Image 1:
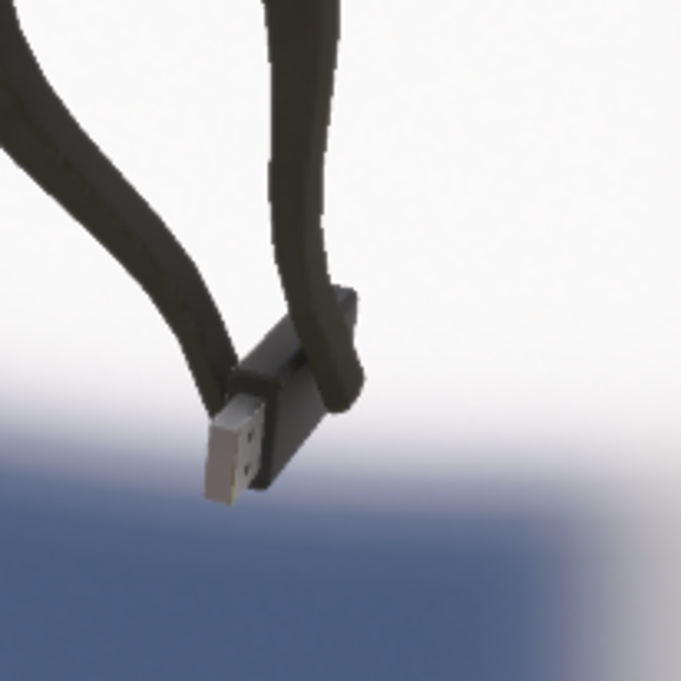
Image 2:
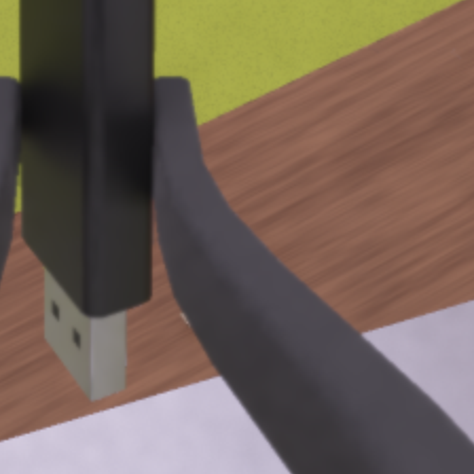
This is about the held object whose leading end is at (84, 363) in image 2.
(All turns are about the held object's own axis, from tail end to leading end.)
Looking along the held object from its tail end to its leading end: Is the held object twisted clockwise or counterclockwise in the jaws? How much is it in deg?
counterclockwise, 27.4°

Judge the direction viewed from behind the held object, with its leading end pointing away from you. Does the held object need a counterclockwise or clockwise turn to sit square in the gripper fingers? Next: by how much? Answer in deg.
clockwise, 27.4°

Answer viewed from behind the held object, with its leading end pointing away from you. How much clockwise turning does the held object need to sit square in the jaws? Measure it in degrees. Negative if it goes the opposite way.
27.4

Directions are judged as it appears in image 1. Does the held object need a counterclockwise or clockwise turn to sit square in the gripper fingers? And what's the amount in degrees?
counterclockwise, 27.4°
